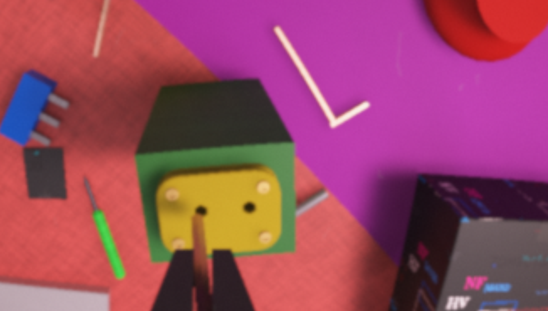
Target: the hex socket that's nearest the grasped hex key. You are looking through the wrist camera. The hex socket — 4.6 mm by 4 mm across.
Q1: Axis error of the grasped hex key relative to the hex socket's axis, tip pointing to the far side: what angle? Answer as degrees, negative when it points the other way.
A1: 3

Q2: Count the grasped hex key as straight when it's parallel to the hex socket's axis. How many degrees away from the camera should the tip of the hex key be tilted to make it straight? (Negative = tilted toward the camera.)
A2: -3°

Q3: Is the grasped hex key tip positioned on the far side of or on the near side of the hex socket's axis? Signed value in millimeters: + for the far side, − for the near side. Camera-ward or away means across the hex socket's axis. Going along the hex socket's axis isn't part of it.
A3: -1

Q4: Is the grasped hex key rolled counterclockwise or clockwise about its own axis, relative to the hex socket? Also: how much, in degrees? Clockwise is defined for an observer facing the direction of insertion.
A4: Hard to tell from this view: somewhere between 30° clockwise and 3° counterclockwise. A closer look or another angle would help.
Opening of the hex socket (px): [200, 211]
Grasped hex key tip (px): [197, 219]
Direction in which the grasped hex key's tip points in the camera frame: [-0.04, -0.44, 0.90]
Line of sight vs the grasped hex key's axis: 23°
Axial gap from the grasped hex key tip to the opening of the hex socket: 7 mm
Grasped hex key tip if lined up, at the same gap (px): [200, 221]
